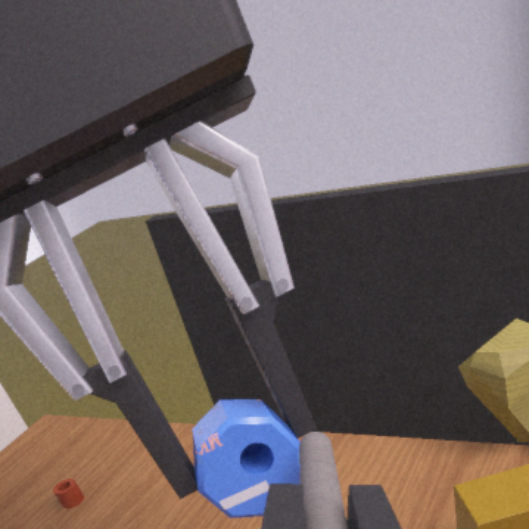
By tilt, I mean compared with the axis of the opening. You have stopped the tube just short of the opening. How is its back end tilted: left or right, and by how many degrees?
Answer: Left, 12°

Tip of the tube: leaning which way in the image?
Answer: Right

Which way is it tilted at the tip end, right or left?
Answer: right

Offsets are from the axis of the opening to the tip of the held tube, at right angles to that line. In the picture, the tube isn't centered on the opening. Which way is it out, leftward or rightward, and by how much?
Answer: Rightward, 22.0 mm

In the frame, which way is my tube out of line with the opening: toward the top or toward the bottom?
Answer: top
